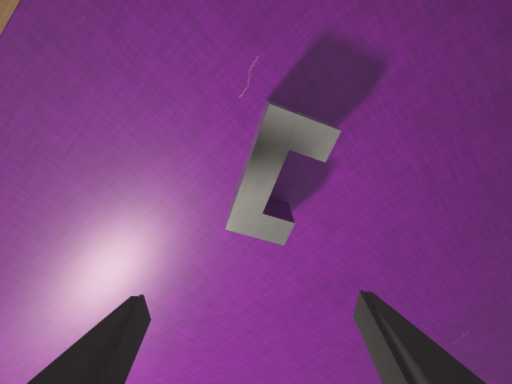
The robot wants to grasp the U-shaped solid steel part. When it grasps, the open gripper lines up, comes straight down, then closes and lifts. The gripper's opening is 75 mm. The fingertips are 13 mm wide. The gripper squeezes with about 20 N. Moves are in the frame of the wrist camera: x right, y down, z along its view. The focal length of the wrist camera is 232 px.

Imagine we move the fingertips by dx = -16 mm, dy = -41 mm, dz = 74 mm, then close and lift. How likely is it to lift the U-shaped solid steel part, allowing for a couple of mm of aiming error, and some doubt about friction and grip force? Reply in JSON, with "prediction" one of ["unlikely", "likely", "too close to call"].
{"prediction": "too close to call"}

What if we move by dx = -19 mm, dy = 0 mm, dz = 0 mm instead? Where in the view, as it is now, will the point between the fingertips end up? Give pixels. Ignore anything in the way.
(200, 304)

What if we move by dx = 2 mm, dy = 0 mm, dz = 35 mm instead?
(258, 271)
